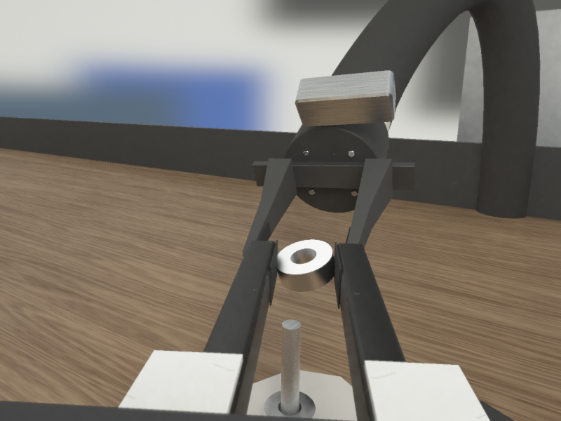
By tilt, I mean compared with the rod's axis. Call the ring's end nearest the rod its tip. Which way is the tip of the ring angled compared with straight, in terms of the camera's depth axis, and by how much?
Away from the camera, 13°

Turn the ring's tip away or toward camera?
toward

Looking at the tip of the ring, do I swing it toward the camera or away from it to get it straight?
Toward

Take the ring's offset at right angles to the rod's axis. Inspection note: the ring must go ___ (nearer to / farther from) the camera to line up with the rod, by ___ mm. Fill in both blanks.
Farther from, 4.7 mm

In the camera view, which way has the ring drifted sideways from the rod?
To the right

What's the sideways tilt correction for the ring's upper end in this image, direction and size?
Right, 14°

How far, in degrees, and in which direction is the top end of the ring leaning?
14° to the left

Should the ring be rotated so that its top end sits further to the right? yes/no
yes
